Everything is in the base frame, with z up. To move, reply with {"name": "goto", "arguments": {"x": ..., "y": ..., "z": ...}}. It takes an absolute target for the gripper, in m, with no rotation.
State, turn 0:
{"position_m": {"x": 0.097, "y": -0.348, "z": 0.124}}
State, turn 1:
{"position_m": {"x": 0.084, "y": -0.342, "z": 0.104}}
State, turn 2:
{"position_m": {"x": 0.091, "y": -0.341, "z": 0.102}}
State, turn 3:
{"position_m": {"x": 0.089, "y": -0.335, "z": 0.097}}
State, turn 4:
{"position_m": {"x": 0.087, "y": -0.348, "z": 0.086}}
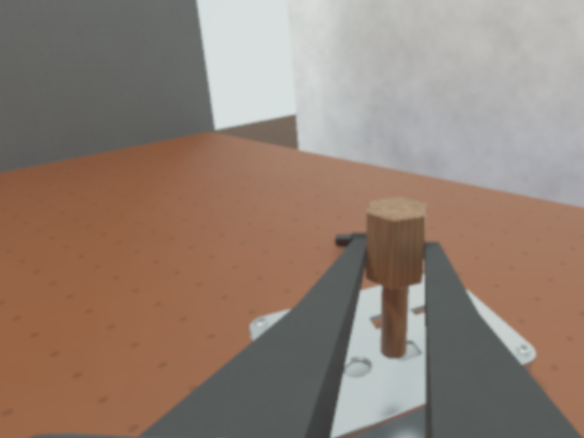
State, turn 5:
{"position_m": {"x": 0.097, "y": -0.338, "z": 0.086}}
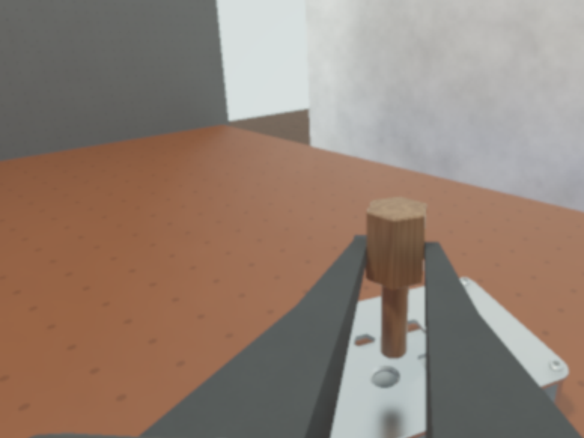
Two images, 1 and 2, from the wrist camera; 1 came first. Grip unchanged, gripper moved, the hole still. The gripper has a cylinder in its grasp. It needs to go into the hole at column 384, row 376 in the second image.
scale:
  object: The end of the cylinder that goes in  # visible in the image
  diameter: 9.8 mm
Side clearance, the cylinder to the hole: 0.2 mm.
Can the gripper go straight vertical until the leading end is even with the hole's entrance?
{"name": "goto", "arguments": {"x": 0.097, "y": -0.338, "z": 0.070}}
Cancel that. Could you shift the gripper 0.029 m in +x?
{"name": "goto", "arguments": {"x": 0.126, "y": -0.338, "z": 0.086}}
